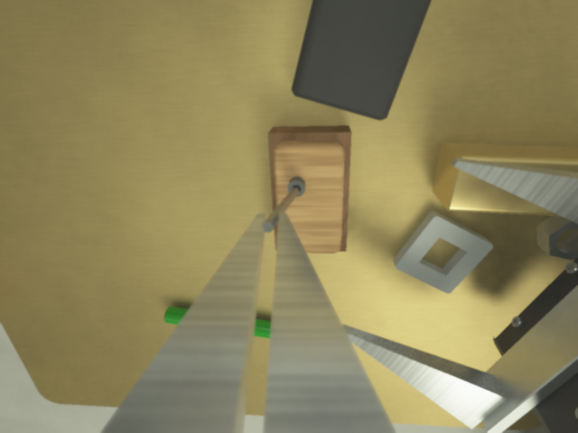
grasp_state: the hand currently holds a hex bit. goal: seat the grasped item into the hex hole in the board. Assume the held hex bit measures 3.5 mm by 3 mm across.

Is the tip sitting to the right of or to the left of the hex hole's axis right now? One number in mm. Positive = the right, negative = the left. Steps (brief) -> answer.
Tip at (295, 191), hex hole at (296, 189)
Gap along the axis ≈ 4.6 mm
Pushed straight in, it lands at (295, 187)
Its miss has a component of 0.6 px to the left
Scale that way ≈ 2.5 px/mm
Offset = 0.6 / 2.5 = 0.2 mm
Answer: -0.2
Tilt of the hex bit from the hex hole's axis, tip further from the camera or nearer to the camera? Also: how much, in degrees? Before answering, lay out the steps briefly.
Tip at (295, 191)
30 mm back along its center line: (276, 215)
If it were straight, that would be at (287, 226)
The difference has a component of 8.0 px nearer to the camera
At about 2.92 px/mm, that's 8.0 / 2.92 = 2.7 mm
Its back end leans asin(2.7 / 30) = 5° that way, so its tip points further from the camera
Answer: 5 degrees further
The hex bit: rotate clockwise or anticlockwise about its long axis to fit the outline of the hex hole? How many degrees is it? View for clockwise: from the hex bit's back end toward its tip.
Can't tell exactly from this view: probably between 2 degrees clockwise and 27 degrees anticlockwise. I'd look again from closer, or from another side.
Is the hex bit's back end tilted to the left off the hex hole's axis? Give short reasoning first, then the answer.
Tip at (295, 191)
30 mm back along its center line: (276, 215)
If it were straight, that would be at (287, 226)
The difference has a component of 12.9 px to the left
At about 3.29 px/mm, that's 12.9 / 3.29 = 3.9 mm
Its back end leans asin(3.9 / 30) = 7° that way, so its tip points to the right
Answer: yes
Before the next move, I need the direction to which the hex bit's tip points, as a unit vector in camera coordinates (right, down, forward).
[0.19, -0.32, 0.93]
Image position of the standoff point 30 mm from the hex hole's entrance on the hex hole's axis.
(288, 222)
